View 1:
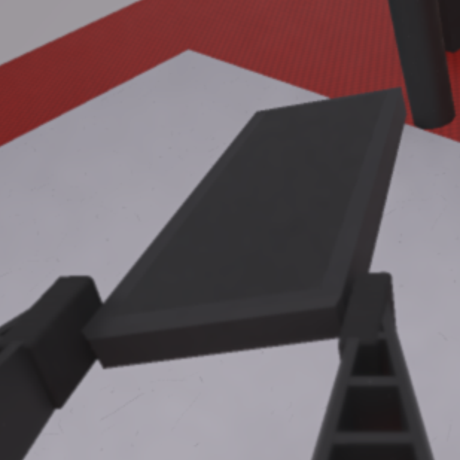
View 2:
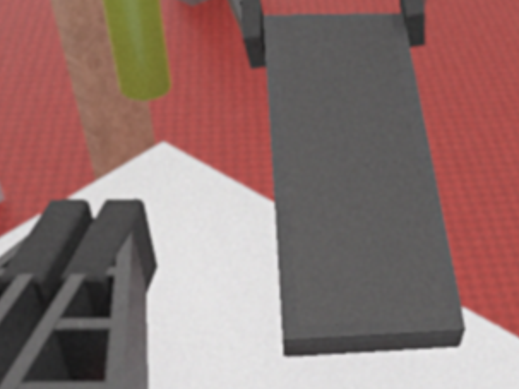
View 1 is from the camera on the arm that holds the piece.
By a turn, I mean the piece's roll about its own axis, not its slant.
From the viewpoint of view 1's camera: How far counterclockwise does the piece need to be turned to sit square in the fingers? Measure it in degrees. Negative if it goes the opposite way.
-8
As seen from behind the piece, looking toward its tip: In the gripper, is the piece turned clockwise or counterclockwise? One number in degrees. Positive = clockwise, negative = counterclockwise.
-8
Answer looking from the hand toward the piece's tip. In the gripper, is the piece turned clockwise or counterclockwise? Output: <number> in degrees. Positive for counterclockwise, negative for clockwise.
8
